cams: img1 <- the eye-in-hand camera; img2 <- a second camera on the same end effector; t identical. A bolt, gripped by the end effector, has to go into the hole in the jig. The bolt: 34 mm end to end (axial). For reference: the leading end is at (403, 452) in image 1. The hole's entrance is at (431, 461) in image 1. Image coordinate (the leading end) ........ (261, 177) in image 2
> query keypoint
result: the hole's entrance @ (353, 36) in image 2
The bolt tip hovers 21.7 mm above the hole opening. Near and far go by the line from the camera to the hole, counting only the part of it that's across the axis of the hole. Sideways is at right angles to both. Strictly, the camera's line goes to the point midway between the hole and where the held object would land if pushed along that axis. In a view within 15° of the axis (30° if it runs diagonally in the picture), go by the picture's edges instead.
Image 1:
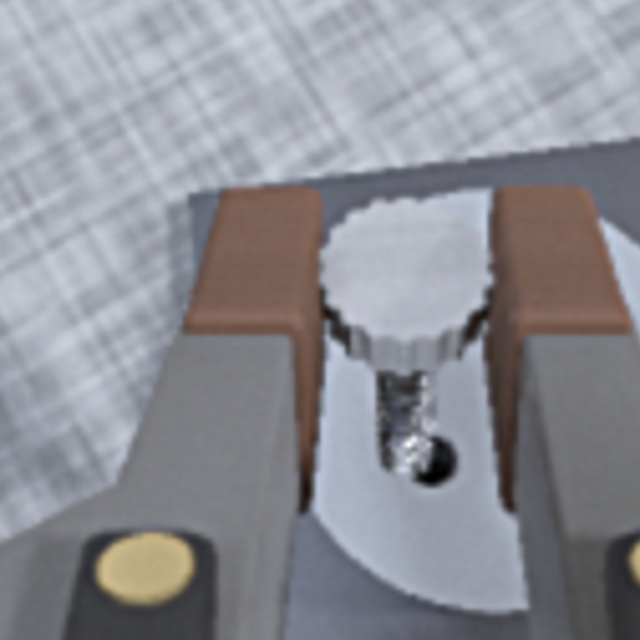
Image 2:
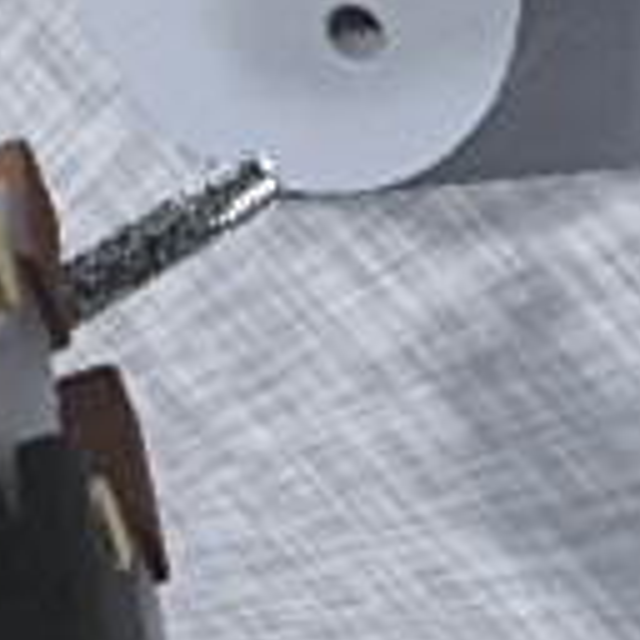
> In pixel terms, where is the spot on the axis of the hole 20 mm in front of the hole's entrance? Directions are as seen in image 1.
(432, 438)
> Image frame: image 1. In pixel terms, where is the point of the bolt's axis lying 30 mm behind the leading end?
(405, 296)
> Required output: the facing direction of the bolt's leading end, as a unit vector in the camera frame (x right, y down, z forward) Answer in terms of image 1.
[0.00, 0.54, 0.84]
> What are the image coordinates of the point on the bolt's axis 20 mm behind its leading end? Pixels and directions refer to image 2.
(86, 286)
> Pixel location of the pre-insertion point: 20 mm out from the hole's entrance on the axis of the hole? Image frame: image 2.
(247, 138)
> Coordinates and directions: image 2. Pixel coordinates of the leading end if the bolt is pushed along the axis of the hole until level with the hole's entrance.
(375, 62)
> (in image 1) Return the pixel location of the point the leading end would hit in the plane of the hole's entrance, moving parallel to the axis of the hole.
(406, 475)
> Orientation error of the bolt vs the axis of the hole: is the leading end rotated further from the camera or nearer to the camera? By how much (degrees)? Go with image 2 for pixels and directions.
Nearer, 15 deg
